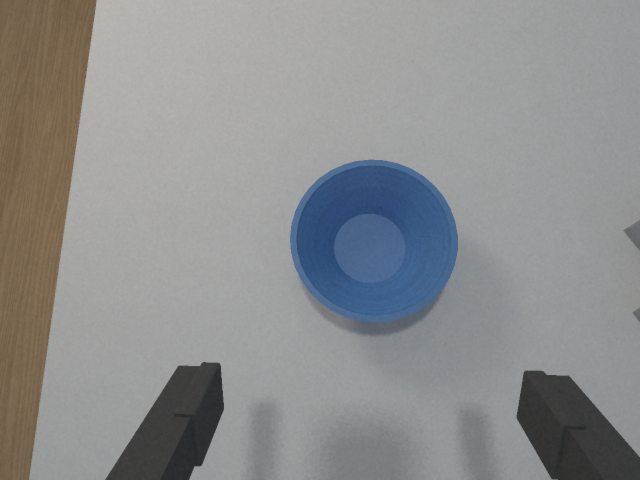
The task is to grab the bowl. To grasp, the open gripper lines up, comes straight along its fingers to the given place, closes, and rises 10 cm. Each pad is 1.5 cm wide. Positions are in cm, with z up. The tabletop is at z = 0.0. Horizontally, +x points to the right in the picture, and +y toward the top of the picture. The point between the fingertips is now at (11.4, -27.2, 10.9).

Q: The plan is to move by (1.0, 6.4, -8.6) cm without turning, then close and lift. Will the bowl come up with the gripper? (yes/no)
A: yes

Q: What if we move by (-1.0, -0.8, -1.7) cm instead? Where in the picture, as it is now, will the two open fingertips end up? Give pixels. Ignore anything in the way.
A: (206, 404) and (472, 412)
